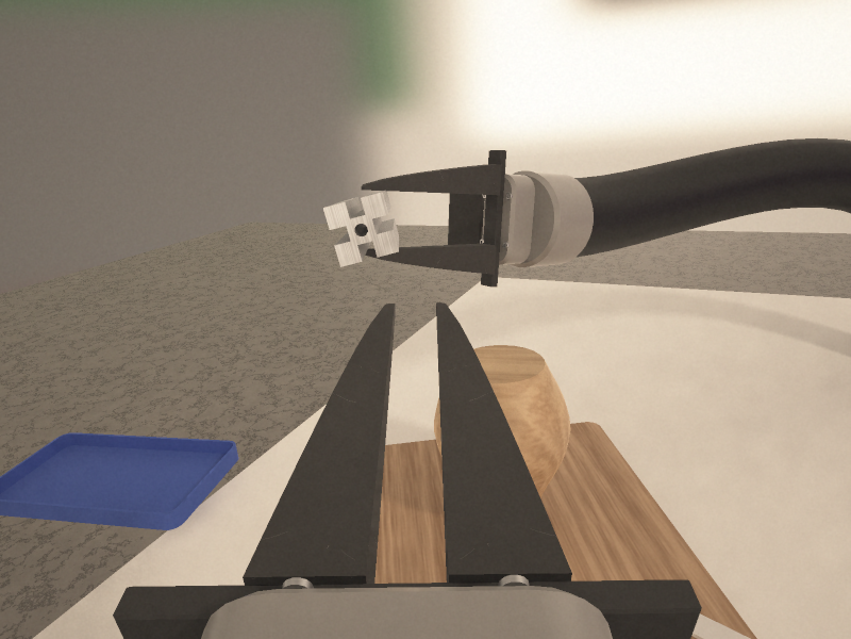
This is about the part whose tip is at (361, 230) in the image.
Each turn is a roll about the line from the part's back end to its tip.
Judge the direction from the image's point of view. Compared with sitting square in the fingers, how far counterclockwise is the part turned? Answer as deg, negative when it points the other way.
17
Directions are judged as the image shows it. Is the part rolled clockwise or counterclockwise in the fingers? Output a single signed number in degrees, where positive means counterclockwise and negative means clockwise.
17
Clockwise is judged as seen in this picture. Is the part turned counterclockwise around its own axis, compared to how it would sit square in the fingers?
yes
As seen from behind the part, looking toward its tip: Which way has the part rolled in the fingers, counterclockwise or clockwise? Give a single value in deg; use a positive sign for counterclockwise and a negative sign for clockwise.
-17
